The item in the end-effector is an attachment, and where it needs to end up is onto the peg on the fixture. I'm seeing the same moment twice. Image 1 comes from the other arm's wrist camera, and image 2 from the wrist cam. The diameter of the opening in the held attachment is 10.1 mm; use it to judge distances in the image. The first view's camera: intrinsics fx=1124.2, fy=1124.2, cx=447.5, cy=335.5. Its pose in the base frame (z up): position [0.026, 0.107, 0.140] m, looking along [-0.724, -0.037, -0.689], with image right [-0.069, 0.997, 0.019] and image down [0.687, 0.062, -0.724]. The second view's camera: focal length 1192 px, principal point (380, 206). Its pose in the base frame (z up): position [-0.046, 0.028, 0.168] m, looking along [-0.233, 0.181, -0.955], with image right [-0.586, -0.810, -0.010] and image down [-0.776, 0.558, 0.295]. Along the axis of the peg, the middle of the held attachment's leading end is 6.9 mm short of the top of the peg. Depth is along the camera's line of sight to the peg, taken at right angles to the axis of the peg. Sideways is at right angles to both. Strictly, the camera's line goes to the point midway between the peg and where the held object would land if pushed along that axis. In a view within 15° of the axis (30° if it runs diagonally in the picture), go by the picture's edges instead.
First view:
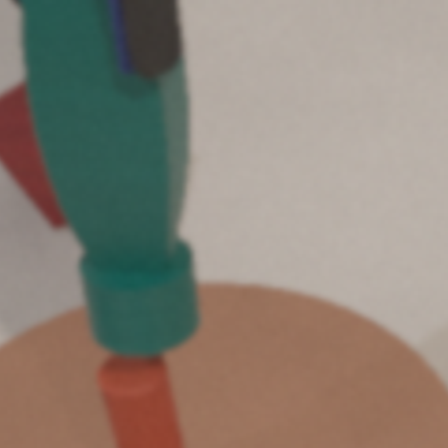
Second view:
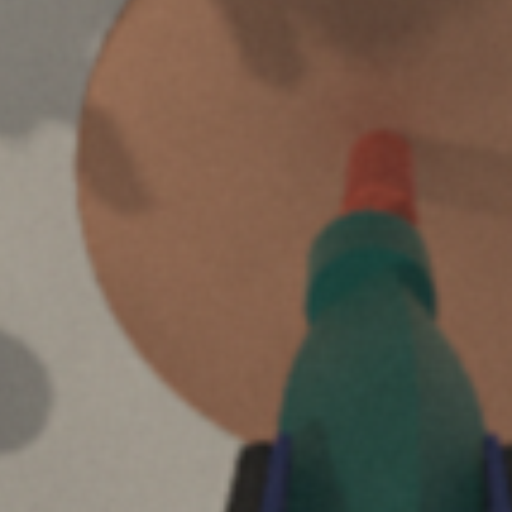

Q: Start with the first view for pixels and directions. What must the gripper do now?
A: Tilt the attachment's rear end 3 deg left and 6 deg toward the camera, pivoting on its leading end. Move the attachment 3.3 mm left. Then guide it straight on.
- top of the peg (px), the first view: (131, 368)
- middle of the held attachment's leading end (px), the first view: (146, 324)
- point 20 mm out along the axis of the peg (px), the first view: (104, 259)
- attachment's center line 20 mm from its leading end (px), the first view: (127, 199)
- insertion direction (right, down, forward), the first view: [-0.02, 0.72, 0.69]
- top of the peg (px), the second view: (379, 223)
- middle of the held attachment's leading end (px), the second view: (368, 265)
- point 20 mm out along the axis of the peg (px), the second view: (377, 279)
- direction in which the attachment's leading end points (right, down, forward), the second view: [-0.05, -0.39, 0.92]
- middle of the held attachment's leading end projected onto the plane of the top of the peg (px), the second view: (369, 246)
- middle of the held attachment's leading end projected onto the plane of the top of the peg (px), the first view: (154, 360)

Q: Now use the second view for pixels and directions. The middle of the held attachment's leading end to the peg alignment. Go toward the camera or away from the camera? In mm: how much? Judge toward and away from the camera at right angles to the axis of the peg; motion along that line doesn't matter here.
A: 3.2 mm toward
